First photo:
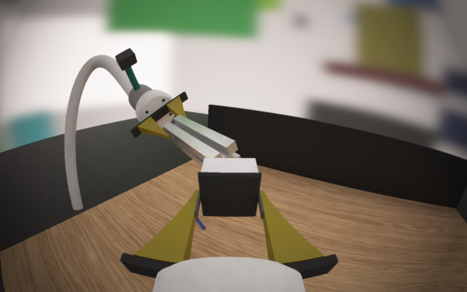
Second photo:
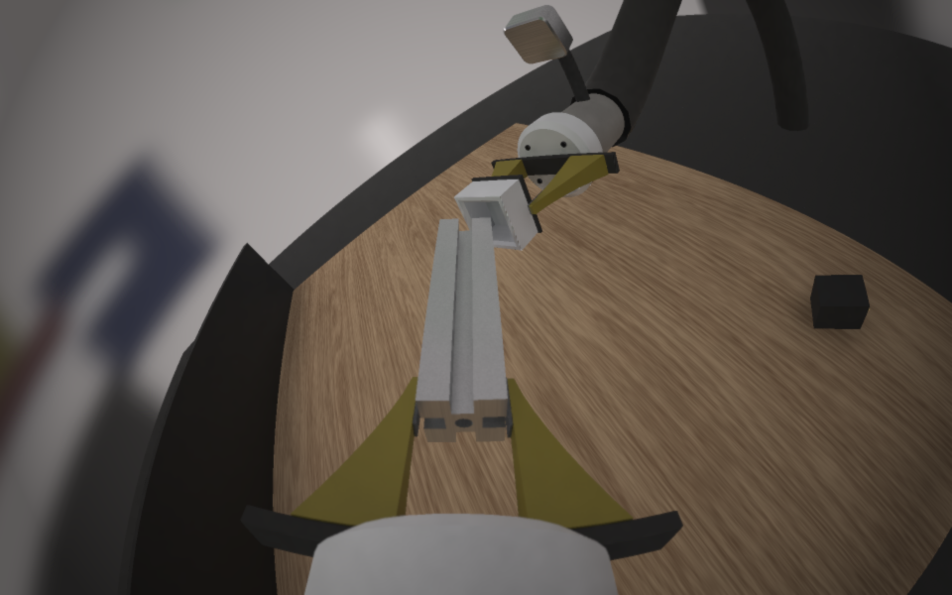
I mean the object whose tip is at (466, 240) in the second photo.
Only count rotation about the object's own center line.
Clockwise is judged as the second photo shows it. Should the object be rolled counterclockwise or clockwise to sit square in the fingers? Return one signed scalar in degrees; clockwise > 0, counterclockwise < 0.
4
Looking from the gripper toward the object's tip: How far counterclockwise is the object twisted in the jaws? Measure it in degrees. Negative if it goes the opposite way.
4
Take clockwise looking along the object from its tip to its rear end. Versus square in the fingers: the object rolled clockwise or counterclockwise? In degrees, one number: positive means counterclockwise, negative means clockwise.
-4
